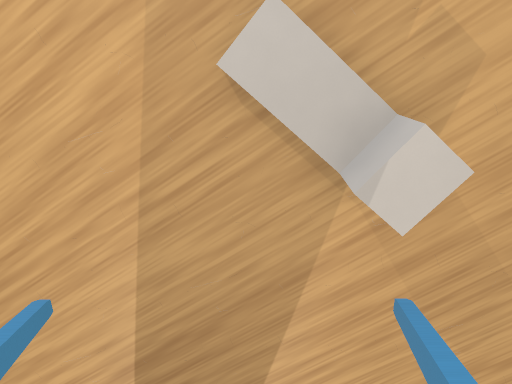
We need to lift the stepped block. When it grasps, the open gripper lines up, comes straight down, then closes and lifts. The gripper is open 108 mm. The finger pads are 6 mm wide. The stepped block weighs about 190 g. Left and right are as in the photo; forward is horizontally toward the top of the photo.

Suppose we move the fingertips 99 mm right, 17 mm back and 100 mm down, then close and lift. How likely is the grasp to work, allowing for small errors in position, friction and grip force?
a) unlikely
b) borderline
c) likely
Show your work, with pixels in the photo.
Open fingertips: (316, 225) and (500, 223)
Their height above the table: 62 mm
Way in: clear.
Between the pads: nothing. They close 5 mm short of it.
Answer: a

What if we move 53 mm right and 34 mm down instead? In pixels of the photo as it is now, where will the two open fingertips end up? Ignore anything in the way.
(226, 254) and (498, 253)

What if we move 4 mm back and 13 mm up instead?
(29, 344) and (407, 344)

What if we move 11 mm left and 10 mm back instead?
(24, 329) and (354, 329)

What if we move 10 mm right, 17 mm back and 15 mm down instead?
(108, 319) and (400, 318)
